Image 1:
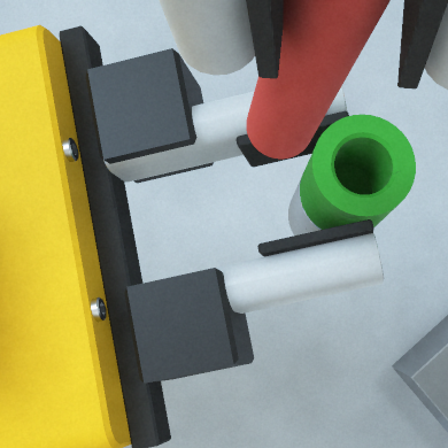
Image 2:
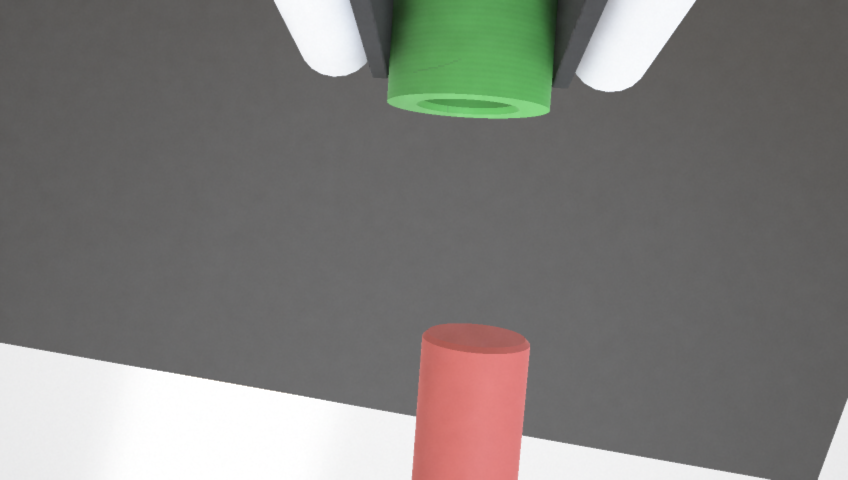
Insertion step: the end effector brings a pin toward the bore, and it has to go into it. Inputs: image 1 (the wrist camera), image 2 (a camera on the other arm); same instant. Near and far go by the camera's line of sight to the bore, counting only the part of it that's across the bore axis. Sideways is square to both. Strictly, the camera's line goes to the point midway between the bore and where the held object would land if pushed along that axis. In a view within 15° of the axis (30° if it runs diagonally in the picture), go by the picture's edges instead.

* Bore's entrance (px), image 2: [467, 107]
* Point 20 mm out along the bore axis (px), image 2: [457, 261]
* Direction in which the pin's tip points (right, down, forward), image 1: [-0.12, 0.13, 0.98]
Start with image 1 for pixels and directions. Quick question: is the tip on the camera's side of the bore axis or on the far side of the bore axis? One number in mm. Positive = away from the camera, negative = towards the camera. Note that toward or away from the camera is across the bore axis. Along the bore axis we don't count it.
-9.7
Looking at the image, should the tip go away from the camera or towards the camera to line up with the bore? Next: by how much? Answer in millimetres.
9.7 mm away
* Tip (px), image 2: [476, 334]
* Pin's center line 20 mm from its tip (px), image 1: [298, 80]
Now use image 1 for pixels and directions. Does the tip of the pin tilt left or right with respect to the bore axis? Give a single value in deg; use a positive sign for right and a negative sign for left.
-2
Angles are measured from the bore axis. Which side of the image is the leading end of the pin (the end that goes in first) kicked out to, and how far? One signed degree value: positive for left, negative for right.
2°
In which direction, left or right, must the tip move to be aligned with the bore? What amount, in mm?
16.6 mm right
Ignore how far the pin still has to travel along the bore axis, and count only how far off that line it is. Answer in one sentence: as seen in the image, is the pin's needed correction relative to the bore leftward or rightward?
Its needed correction is rightward.
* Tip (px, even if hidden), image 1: [279, 127]
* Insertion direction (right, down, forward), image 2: [0.06, -1.00, -0.06]
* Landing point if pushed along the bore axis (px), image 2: [493, 81]
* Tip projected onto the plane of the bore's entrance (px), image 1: [267, 169]
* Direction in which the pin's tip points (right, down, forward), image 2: [0.07, -0.99, -0.10]
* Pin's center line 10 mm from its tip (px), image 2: [468, 428]
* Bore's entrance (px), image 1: [364, 164]
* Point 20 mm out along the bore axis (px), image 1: [387, 132]
